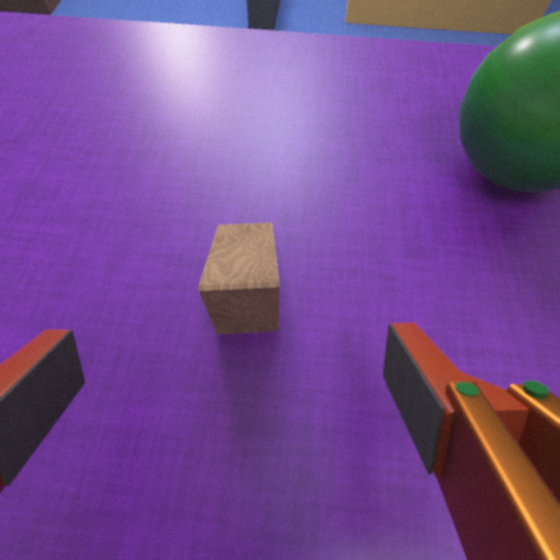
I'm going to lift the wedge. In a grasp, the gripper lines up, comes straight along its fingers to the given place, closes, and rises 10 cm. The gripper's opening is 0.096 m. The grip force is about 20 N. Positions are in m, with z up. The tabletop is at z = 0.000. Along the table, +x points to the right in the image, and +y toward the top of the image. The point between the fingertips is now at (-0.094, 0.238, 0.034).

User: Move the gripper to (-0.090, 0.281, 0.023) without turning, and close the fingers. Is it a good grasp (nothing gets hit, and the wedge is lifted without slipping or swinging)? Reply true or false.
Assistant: true

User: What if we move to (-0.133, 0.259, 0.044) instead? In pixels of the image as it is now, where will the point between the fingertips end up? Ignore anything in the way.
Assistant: (111, 279)

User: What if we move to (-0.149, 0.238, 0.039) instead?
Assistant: (49, 347)

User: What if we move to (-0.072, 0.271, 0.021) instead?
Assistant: (298, 281)

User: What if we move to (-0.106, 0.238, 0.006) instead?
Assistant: (209, 375)

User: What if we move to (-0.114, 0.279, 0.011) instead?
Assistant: (197, 274)

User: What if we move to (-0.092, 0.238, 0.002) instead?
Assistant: (246, 377)

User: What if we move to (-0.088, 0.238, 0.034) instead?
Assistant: (253, 353)
